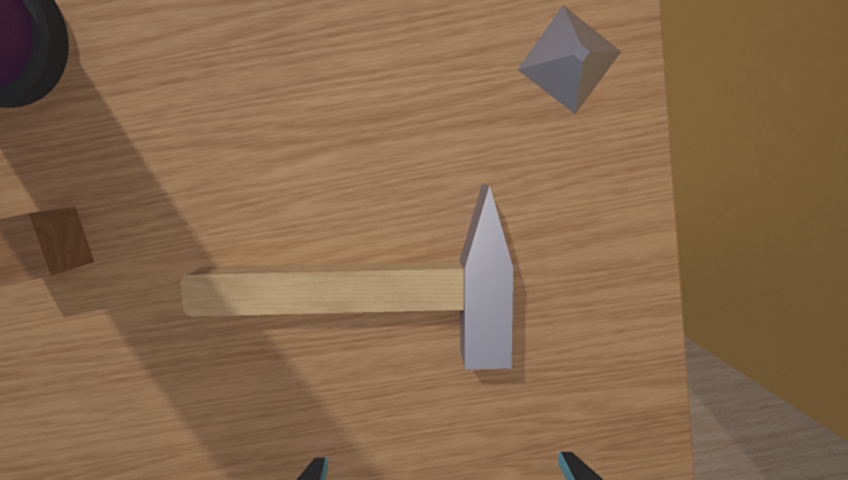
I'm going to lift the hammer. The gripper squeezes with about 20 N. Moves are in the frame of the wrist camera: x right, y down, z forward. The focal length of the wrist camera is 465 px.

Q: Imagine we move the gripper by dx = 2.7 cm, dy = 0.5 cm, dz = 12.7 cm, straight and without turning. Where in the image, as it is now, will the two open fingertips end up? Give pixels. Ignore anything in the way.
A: (413, 371) and (541, 368)

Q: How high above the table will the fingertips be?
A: 5.8 cm

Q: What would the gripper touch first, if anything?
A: Nothing
